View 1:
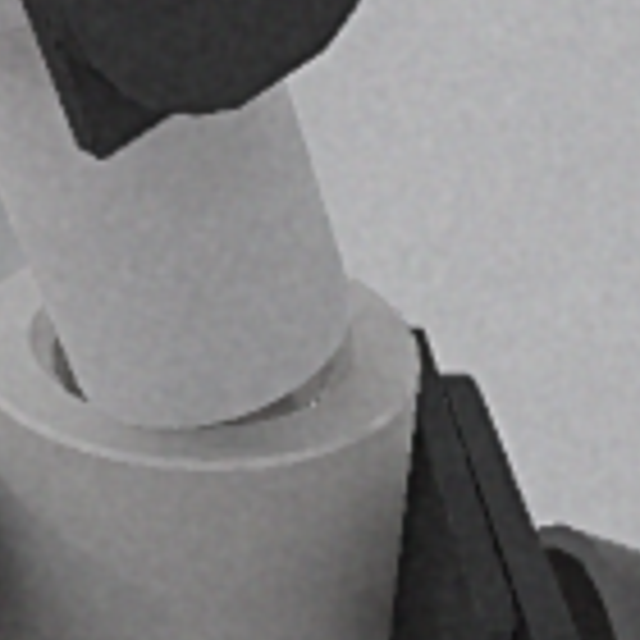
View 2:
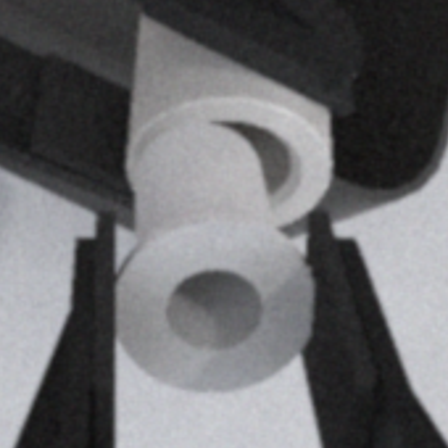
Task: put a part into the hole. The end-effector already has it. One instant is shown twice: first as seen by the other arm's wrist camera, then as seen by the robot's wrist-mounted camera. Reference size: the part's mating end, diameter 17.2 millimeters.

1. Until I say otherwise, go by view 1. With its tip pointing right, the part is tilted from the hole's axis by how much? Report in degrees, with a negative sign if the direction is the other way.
18.4
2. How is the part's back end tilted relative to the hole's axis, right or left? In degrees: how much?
left, 18.4°
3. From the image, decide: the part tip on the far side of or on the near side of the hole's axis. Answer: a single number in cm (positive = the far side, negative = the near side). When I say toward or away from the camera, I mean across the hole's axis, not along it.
-0.4
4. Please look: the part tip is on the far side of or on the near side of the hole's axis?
near side
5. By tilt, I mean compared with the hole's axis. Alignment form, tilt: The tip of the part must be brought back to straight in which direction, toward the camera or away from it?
The tip must be brought back 8.8° toward the camera.
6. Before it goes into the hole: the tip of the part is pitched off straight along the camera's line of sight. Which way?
Away from the lens
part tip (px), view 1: (211, 329)
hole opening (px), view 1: (191, 337)
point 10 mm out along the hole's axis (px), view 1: (198, 194)
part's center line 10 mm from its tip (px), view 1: (163, 198)
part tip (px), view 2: (198, 179)
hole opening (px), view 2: (228, 172)
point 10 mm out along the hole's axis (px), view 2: (227, 227)
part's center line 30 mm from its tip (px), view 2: (213, 303)
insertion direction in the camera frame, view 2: [0.07, -0.72, 0.69]
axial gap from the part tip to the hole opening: 0.3 cm
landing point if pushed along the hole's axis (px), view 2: (199, 162)
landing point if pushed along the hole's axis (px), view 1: (208, 374)
